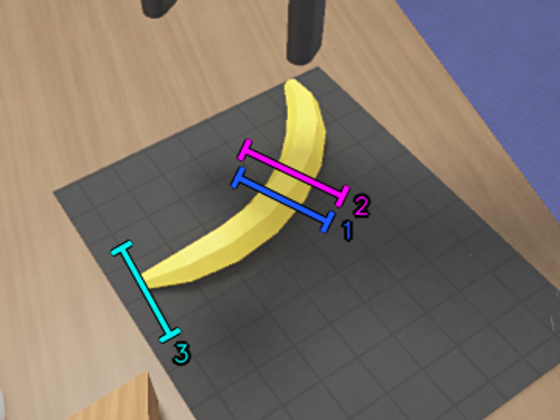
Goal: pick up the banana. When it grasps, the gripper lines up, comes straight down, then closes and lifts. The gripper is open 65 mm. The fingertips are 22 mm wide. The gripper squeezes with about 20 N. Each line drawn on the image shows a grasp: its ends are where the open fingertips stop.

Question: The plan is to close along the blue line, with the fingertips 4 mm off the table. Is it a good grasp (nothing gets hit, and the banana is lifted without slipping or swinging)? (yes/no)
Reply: yes
